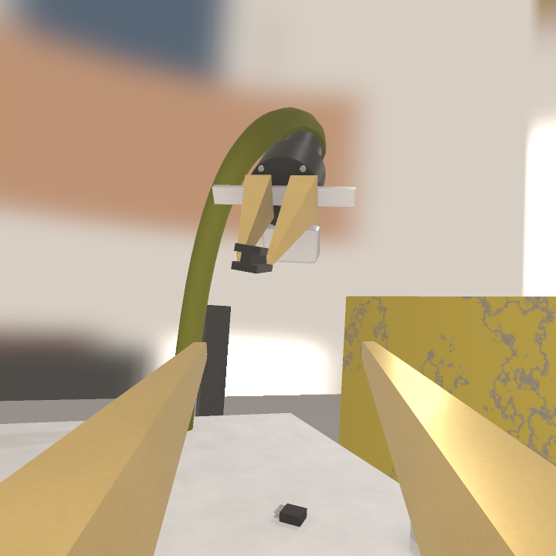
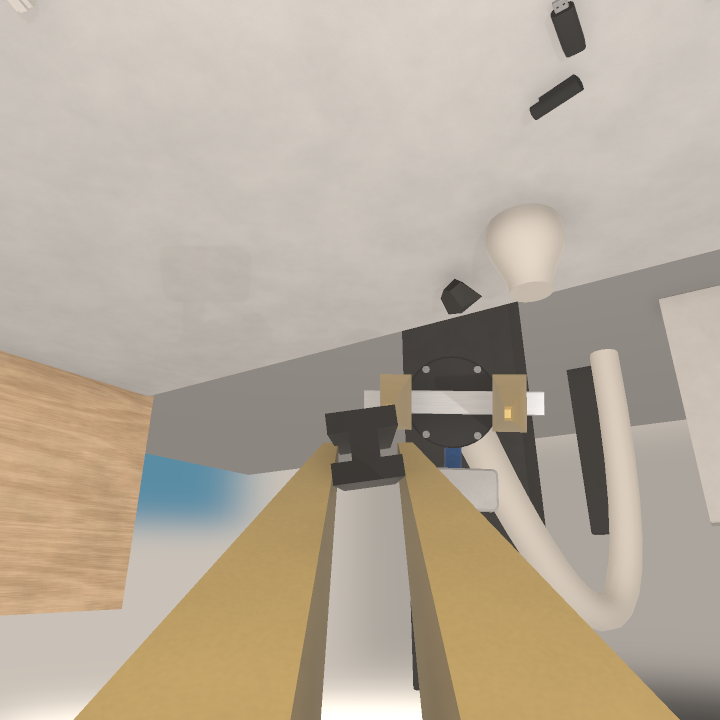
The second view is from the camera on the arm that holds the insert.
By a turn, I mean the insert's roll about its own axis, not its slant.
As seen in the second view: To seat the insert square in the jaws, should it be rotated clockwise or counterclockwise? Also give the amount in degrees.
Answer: clockwise, 7.4°

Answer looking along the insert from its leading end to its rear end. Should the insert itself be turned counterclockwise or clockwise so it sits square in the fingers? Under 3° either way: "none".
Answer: counterclockwise

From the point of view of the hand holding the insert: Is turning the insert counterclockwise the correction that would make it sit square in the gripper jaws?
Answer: no

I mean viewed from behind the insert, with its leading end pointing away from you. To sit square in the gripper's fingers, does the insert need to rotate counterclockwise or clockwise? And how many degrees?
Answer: clockwise, 7.4°
